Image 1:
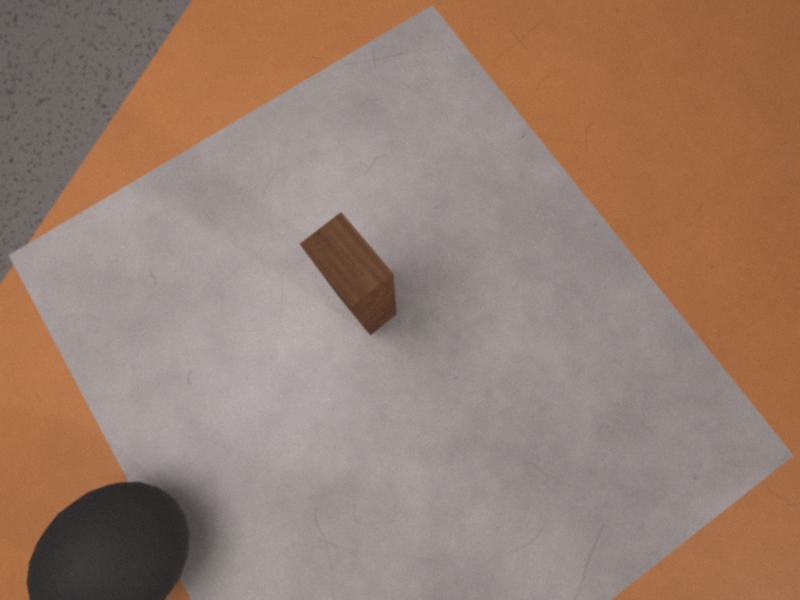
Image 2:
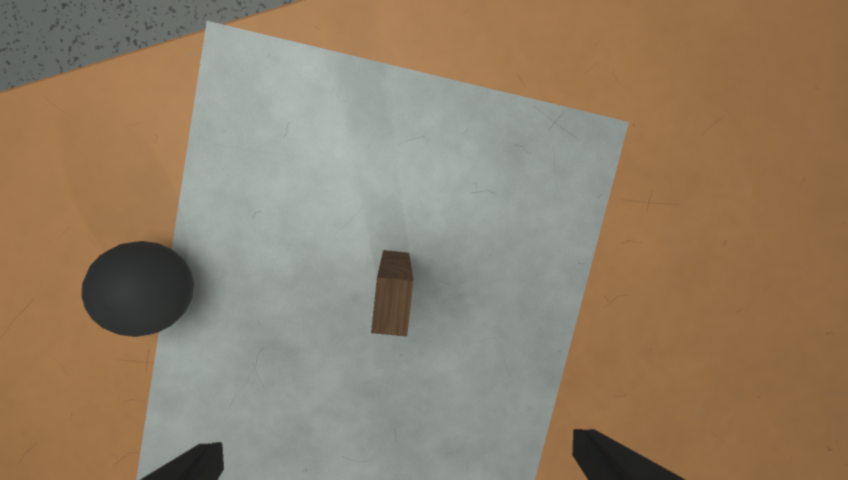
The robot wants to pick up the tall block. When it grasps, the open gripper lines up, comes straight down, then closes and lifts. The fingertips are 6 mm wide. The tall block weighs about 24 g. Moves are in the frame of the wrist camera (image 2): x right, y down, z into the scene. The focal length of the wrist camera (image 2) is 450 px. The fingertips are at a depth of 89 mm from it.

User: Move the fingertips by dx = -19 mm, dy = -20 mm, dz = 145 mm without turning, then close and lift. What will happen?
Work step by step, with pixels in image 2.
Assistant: Open fingertips: [311, 282] and [444, 280]
Their height above the table: 59 mm
Way in: clear.
The fingers overlap it by 26 mm from their tips.
Width at the pads: 19 mm
Once gripped, the pads press on it head-on.
Weight: about 24 g
Center of mass: [393, 286], 7 mm horizontally from the middle of where it's gripped
The pads can hold that.
Answer: It's held firmly, and lifts cleanly.

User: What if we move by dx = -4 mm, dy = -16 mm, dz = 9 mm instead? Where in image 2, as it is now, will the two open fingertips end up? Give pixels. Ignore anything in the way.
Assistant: [225, 361] and [542, 352]
